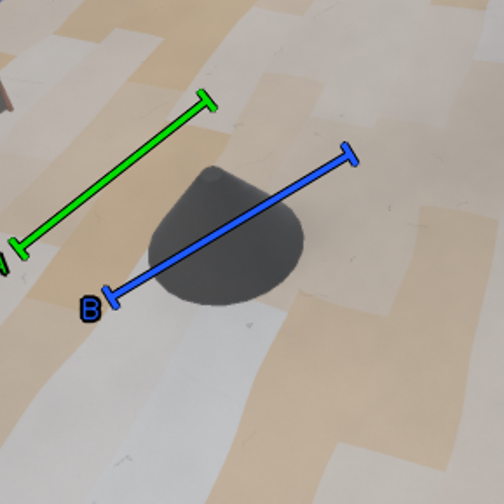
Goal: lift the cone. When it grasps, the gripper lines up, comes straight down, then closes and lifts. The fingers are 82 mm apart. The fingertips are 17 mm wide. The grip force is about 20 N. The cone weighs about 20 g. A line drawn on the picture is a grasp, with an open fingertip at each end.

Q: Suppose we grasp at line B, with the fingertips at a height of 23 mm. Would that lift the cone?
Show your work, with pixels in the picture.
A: Open fingertips: [110, 297] and [349, 154]
Way in: clear.
The fingers overlap it by 3 mm from their tips.
They meet a corner or a slope.
That's too steep for friction to hold.
Answer: No
